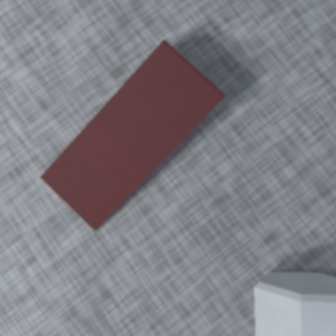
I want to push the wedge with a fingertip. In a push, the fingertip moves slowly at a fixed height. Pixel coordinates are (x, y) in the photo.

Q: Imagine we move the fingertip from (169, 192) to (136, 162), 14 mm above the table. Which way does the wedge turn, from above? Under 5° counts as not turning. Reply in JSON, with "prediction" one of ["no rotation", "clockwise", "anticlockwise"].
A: {"prediction": "clockwise"}
